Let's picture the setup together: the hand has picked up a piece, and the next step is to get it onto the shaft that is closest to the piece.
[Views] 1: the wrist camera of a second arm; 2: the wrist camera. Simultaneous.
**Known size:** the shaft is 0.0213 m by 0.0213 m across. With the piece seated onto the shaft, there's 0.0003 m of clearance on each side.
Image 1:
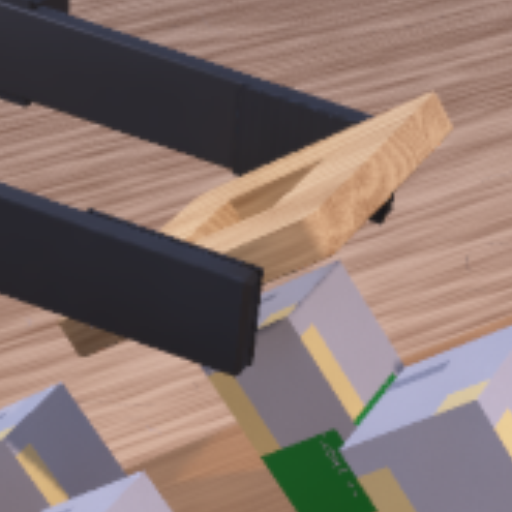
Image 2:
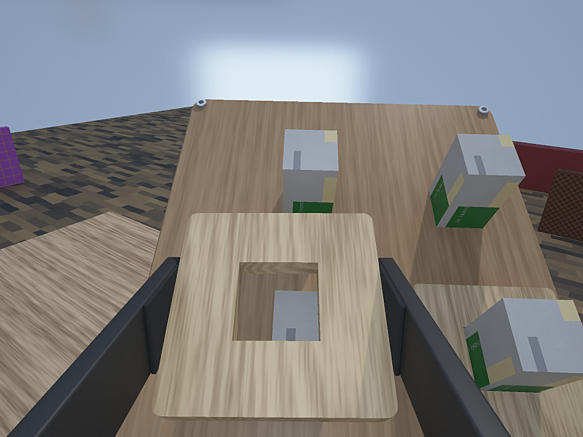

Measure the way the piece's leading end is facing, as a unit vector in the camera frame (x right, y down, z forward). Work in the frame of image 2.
[0.01, 0.57, 0.82]
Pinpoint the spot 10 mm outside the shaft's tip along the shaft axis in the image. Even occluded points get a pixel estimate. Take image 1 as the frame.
(234, 257)
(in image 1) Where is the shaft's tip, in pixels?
(266, 307)
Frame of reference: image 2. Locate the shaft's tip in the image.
(308, 325)
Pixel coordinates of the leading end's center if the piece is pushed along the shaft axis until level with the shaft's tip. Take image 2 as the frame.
(279, 318)
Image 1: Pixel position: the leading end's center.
(270, 240)
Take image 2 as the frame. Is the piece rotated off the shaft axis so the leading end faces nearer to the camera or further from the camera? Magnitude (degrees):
2 degrees nearer
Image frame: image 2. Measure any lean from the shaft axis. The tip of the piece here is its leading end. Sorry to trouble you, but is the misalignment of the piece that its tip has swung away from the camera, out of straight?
No
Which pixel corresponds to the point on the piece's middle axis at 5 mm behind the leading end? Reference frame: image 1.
(256, 215)
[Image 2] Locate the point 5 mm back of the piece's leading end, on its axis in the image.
(277, 302)
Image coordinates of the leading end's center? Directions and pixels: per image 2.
(278, 309)
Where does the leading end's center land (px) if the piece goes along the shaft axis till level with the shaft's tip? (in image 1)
(296, 280)
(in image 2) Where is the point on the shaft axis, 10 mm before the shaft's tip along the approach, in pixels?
(310, 314)
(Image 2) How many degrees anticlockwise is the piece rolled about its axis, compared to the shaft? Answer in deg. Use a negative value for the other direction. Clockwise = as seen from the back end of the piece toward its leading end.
2
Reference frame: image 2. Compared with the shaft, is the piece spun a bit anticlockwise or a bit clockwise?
anticlockwise
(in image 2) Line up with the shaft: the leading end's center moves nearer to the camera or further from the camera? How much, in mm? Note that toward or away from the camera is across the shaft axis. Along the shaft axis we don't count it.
1.9 mm nearer
